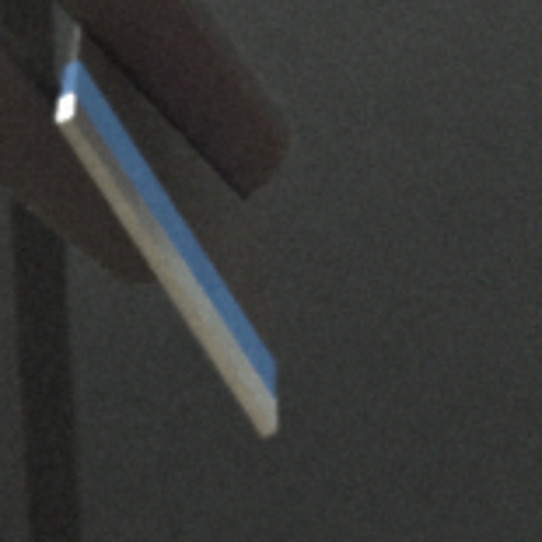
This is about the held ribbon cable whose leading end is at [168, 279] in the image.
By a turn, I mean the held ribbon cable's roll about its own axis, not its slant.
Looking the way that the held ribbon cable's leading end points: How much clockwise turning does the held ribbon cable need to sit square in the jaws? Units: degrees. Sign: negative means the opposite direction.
15.6

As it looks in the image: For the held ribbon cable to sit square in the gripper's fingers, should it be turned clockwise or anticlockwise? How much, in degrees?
anticlockwise, 15.6°

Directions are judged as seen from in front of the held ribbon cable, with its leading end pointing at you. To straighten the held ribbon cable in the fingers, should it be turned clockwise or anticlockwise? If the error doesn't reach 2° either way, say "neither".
anticlockwise
